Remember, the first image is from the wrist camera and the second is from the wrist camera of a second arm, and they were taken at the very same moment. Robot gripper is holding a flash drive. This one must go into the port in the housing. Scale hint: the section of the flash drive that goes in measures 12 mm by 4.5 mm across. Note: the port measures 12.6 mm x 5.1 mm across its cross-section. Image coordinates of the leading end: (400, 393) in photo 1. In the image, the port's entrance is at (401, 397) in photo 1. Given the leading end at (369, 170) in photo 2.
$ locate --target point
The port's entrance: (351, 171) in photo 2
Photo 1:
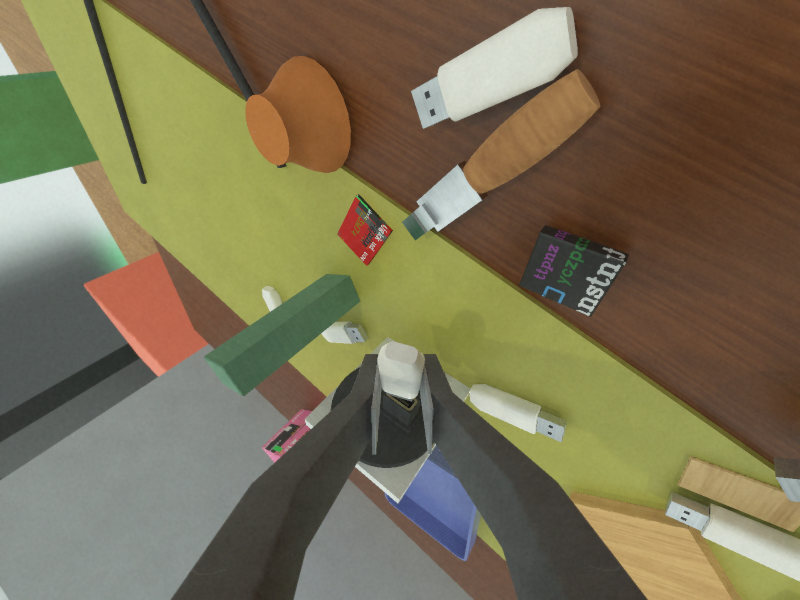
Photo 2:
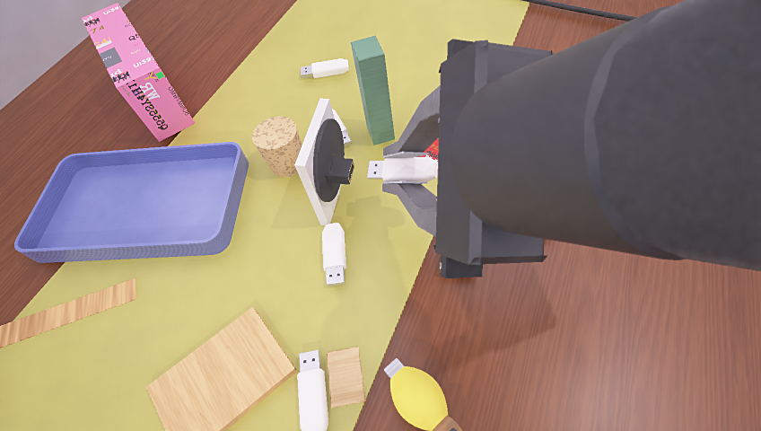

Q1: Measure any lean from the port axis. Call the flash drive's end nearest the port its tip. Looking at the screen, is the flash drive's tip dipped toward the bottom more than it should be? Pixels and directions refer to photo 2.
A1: Yes

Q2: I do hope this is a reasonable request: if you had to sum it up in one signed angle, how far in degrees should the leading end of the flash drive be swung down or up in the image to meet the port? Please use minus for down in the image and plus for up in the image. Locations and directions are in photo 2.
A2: +4°

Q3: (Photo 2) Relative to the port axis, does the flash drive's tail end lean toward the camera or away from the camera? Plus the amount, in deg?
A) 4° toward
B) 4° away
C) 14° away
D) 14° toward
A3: D

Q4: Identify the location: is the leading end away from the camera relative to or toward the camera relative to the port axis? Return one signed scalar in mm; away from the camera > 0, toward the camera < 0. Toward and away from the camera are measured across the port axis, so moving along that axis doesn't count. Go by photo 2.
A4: -6

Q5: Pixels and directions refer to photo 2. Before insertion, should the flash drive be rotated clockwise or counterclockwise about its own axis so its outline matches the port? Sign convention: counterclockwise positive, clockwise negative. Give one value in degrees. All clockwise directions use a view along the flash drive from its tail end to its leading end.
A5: -20

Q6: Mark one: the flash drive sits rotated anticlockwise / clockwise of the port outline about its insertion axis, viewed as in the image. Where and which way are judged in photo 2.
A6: anticlockwise

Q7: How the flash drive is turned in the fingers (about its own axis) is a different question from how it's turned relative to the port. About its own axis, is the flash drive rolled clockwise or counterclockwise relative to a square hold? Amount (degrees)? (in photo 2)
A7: Clockwise, 17°

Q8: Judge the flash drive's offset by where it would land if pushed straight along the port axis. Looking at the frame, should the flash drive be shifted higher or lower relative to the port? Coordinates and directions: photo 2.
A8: Lower
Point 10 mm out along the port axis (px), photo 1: (403, 386)
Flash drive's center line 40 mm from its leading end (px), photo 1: (401, 360)
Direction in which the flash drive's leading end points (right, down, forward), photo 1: [0.00, 0.52, 0.86]
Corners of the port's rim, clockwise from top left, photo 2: (352, 162), (353, 167), (349, 181), (348, 176)
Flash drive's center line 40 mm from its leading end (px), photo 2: (425, 169)
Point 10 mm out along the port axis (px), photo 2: (364, 172)
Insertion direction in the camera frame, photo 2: [-0.98, -0.09, 0.20]
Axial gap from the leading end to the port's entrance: 14 mm
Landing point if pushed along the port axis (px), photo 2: (348, 168)
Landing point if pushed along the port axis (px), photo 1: (398, 408)
